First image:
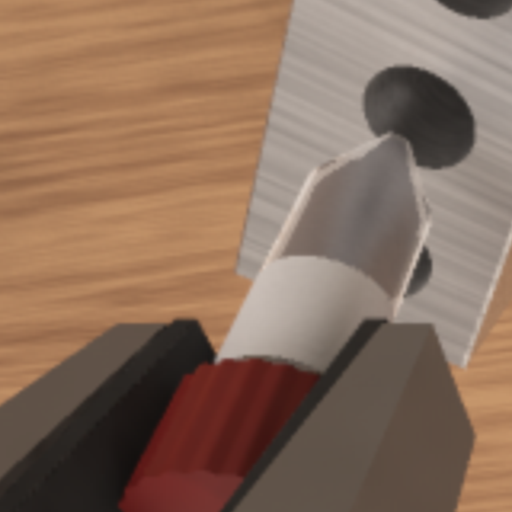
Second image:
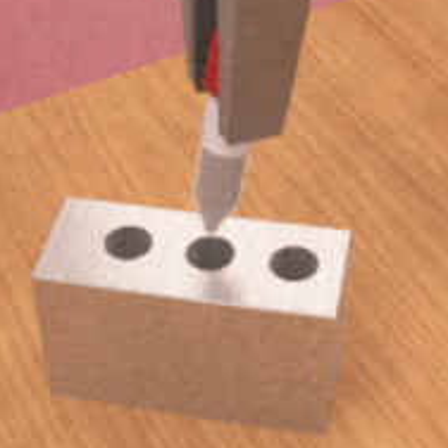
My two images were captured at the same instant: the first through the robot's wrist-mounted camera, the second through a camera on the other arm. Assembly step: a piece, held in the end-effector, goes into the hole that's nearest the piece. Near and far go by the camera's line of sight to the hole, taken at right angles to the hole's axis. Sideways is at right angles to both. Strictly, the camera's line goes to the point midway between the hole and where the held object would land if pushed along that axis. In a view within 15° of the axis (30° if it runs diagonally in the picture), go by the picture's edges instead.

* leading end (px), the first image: (395, 144)
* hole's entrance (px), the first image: (419, 118)
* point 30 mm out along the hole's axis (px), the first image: (304, 228)
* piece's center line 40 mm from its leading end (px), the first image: (290, 384)
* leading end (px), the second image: (209, 232)
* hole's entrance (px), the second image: (210, 253)
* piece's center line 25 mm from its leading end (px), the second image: (224, 153)
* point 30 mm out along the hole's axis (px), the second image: (207, 170)
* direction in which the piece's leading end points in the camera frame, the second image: [-0.09, 0.89, 0.45]
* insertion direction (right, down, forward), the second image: [0.10, 0.82, 0.57]
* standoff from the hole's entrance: 7.8 mm
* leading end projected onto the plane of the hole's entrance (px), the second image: (210, 252)
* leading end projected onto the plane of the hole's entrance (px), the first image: (422, 119)
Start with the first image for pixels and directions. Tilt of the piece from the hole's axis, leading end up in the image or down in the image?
up
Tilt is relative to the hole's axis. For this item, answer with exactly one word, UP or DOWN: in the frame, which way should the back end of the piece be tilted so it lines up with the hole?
UP
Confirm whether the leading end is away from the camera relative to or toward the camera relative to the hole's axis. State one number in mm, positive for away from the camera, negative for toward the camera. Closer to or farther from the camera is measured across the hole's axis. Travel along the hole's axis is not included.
-0.1
